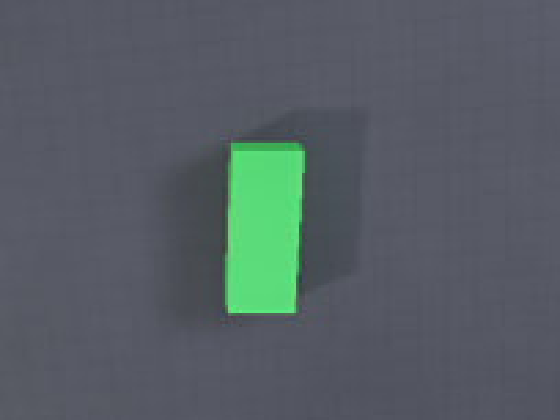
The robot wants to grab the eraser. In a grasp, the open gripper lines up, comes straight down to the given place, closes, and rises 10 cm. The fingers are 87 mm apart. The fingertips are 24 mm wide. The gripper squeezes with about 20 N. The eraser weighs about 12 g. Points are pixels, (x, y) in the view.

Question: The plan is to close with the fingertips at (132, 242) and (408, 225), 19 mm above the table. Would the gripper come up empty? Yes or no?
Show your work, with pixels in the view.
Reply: Way in: clear.
Between the pads: nothing. They close 7 mm short of it.
Answer: Yes
